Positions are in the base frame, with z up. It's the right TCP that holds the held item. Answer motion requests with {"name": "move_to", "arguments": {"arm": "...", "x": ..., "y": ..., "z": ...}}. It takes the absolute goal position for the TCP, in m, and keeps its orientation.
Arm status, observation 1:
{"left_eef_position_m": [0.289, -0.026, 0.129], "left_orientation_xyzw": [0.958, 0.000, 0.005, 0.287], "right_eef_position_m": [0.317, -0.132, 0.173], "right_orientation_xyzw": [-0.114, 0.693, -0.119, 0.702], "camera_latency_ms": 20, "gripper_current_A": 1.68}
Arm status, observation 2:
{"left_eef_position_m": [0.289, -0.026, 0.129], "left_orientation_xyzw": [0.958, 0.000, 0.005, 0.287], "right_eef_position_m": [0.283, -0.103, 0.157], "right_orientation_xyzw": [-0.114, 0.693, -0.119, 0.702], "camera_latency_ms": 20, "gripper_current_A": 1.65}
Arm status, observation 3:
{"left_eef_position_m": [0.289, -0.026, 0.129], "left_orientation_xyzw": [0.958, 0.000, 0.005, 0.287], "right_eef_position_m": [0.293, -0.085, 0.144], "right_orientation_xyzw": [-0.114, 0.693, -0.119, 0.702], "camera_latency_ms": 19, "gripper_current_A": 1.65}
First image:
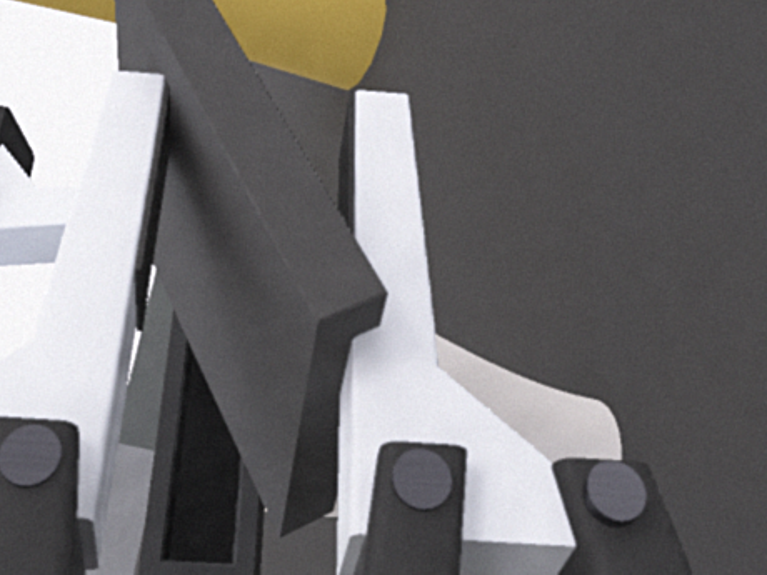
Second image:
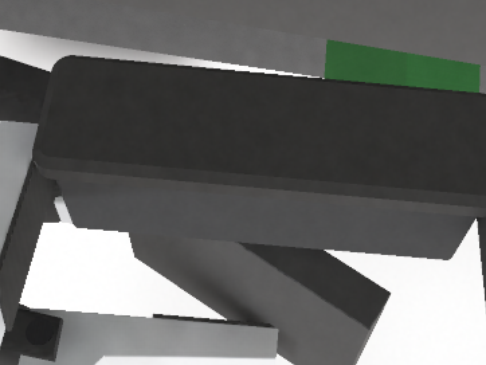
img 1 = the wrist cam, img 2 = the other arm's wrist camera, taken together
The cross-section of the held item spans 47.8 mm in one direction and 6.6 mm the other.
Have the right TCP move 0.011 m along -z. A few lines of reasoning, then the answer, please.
Now at [0.293, -0.085, 0.144]
Move by [0.000, 0.000, -0.011]
x: 0.293 + 0.000 = 0.293
y: -0.085 + 0.000 = -0.085
z: 0.144 - 0.011 = 0.133
Final answer: {"name": "move_to", "arguments": {"arm": "right", "x": 0.293, "y": -0.085, "z": 0.133}}
